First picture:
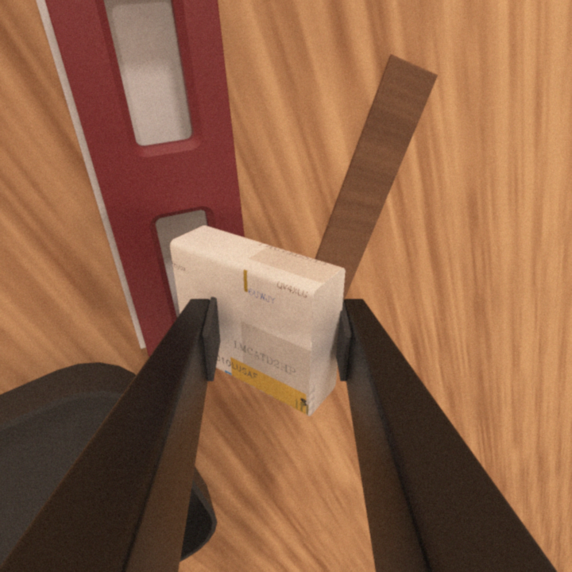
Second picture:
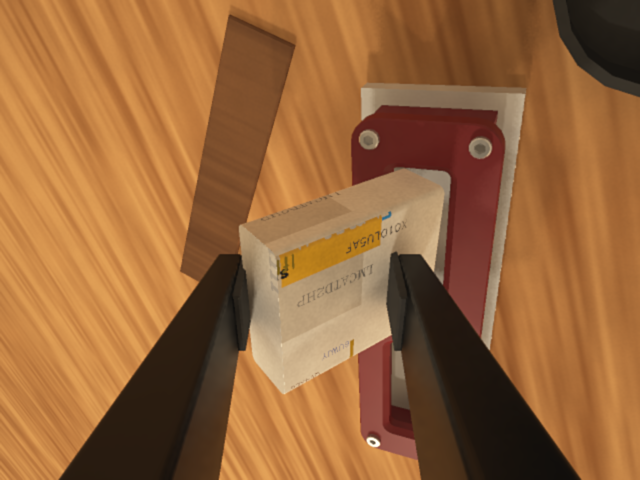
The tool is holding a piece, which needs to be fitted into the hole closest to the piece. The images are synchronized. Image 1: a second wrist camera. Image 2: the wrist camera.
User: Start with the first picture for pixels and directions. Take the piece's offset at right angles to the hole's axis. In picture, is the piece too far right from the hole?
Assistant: No
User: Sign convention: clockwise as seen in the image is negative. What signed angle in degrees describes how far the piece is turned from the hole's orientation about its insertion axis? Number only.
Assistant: -4
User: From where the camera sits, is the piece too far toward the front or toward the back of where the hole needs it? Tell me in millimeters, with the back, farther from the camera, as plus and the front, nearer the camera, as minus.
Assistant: +2.0 mm
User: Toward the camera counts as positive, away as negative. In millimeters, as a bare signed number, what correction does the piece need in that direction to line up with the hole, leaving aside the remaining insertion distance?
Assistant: 2.0
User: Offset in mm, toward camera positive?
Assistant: -2.0 mm
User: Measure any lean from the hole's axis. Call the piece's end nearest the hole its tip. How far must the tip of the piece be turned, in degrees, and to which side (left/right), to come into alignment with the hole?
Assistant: 31 degrees, right
